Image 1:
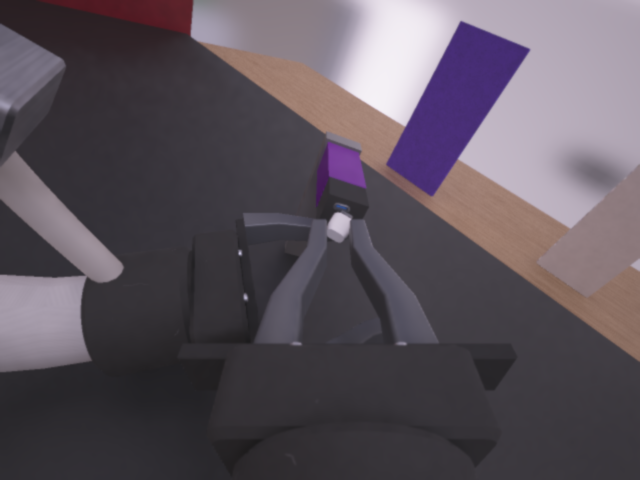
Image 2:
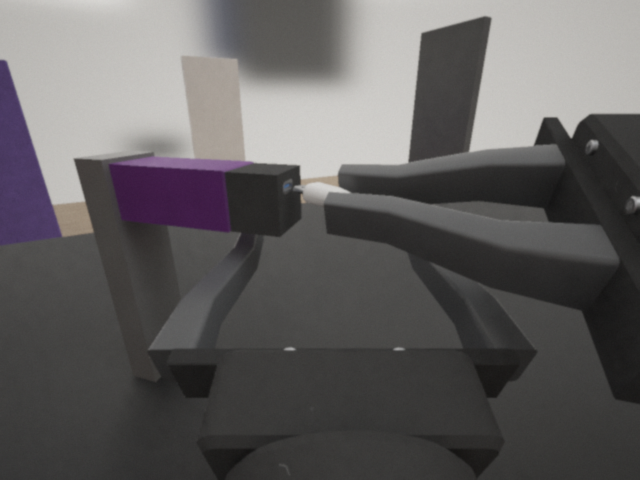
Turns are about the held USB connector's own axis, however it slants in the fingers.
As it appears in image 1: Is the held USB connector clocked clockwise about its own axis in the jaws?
Yes
